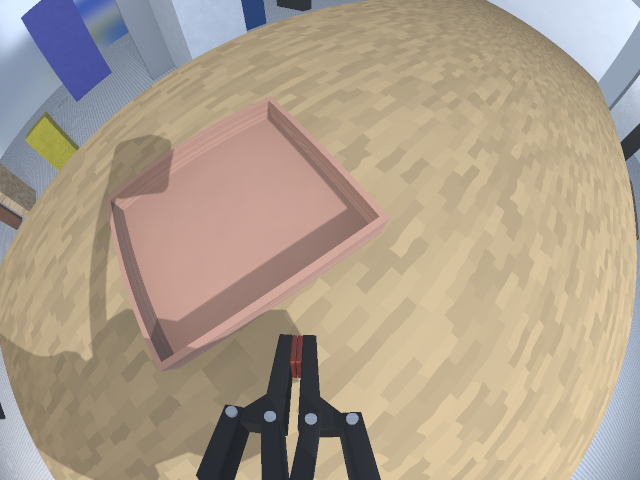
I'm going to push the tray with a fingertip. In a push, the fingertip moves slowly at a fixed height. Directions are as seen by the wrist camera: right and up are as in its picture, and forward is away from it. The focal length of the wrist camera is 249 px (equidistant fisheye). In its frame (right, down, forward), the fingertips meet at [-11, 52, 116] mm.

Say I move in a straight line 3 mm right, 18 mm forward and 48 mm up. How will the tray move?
It slides, and turns counterclockwise by about 15° (seen from above).
